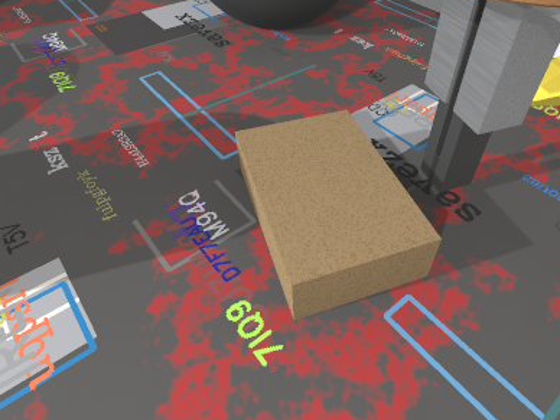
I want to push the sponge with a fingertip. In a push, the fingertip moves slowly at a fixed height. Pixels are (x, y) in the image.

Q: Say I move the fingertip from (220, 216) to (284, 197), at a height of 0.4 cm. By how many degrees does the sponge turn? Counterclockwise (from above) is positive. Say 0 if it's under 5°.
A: -7
